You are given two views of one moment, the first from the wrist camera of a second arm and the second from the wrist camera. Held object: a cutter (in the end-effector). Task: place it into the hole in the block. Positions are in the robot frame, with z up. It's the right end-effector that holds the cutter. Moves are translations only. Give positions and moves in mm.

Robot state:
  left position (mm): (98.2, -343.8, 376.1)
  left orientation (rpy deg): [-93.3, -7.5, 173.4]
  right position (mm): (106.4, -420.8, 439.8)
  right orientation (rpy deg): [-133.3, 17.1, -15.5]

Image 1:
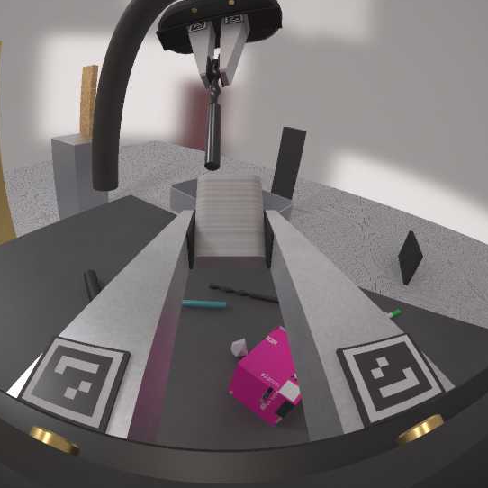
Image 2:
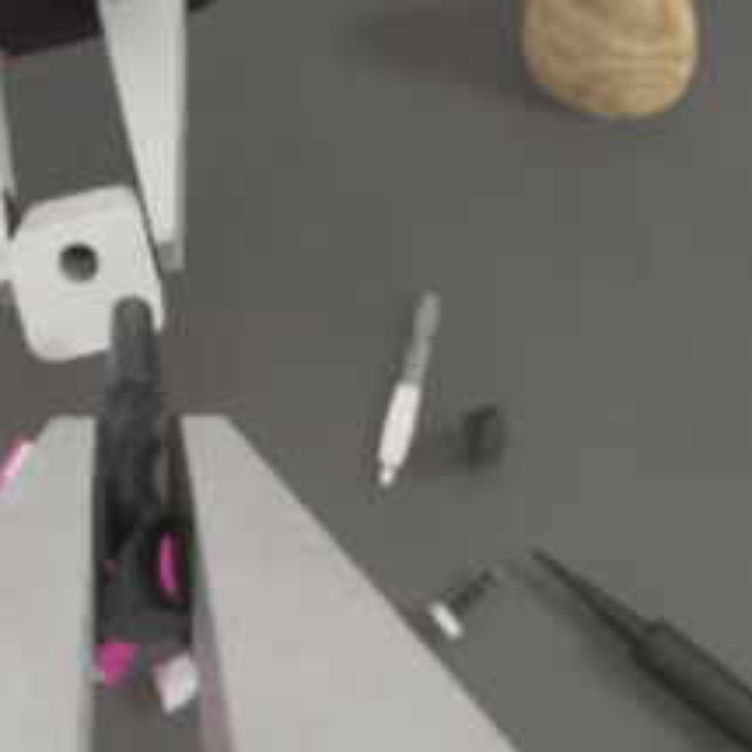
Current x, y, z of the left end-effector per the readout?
(98.2, -343.8, 376.1)
